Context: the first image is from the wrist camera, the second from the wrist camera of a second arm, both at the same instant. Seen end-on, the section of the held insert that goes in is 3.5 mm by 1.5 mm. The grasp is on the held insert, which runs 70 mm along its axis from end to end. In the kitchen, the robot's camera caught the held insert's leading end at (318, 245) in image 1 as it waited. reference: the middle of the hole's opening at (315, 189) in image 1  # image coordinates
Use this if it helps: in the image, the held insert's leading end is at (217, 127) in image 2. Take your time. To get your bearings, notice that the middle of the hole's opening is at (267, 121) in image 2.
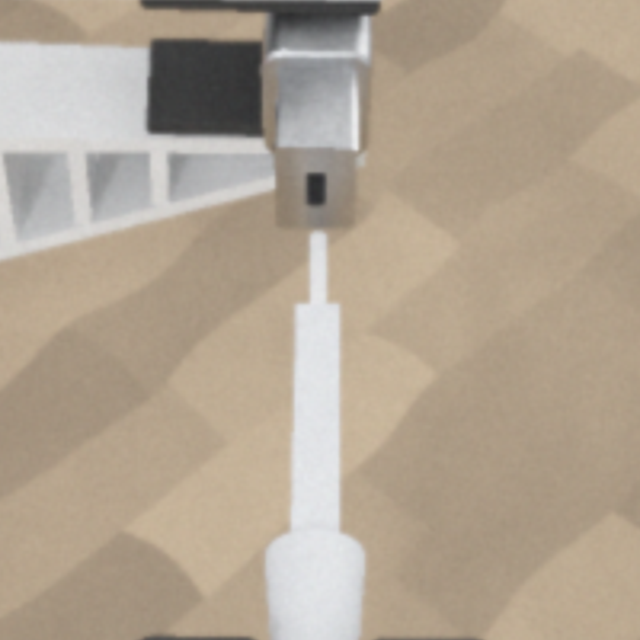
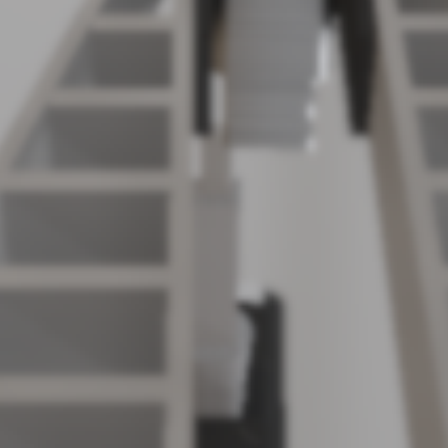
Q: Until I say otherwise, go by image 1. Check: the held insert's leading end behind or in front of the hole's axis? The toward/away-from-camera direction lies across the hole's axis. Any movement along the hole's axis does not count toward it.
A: behind

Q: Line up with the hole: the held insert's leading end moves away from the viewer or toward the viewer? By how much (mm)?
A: toward, 5.6 mm

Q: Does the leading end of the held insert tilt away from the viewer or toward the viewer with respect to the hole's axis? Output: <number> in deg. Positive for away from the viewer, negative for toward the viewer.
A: 0.0

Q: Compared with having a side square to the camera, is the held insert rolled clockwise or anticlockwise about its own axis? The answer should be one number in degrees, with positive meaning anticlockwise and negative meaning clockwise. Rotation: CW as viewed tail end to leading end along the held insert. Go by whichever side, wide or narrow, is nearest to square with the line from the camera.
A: 0.0

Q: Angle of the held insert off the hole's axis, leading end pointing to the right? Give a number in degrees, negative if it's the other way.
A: 0.0
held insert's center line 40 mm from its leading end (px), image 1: (314, 594)
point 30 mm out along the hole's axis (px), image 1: (312, 439)
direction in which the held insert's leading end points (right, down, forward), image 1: [0.01, -0.83, 0.55]
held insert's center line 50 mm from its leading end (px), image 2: (213, 395)
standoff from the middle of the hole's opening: 1.5 mm
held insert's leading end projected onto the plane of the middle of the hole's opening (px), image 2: (217, 117)
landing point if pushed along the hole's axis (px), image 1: (318, 234)

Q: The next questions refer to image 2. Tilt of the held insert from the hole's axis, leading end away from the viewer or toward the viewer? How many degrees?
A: 0.0°
